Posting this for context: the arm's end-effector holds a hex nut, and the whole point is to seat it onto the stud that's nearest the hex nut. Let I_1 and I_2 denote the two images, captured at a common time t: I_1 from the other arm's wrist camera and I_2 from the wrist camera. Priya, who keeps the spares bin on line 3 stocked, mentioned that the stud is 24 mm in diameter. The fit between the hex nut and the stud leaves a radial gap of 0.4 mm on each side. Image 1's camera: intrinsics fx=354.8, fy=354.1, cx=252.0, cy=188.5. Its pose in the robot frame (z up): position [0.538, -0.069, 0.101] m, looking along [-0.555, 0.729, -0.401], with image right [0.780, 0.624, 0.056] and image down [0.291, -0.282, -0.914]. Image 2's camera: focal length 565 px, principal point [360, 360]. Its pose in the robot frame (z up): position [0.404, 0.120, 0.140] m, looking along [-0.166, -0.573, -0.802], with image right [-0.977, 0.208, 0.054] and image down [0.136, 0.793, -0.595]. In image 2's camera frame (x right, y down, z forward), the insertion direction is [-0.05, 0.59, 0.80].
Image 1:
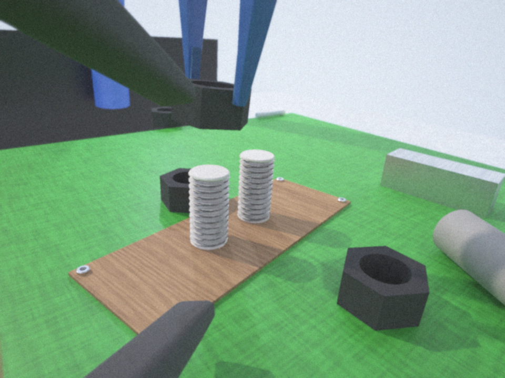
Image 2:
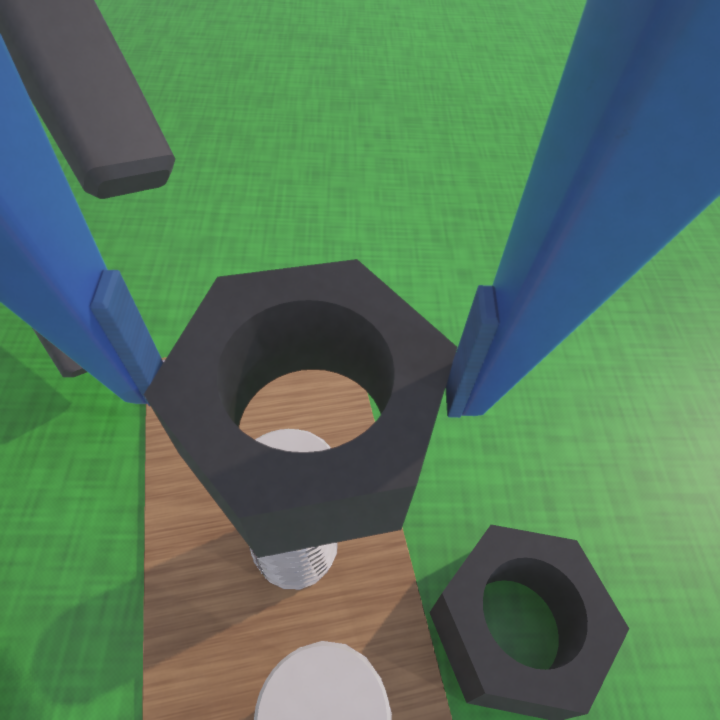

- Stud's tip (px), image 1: [209, 171]
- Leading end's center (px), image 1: [210, 121]
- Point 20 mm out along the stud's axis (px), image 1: [209, 137]
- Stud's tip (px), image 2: [286, 474]
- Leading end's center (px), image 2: [311, 431]
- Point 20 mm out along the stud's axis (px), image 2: [281, 428]
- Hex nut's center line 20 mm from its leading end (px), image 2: [306, 371]
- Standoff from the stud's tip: 27.0 mm
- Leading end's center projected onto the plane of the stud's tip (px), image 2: [313, 495]
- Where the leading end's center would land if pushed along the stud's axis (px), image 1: [210, 166]
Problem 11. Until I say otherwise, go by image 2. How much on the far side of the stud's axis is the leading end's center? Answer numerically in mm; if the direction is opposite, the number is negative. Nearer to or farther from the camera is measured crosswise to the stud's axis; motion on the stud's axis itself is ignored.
-5.3
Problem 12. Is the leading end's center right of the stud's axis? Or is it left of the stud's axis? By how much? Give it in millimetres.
Right, 5.3 mm
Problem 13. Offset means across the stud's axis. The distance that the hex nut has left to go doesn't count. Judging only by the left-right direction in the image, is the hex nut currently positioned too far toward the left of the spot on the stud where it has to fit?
No
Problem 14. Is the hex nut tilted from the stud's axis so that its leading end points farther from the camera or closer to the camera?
Farther
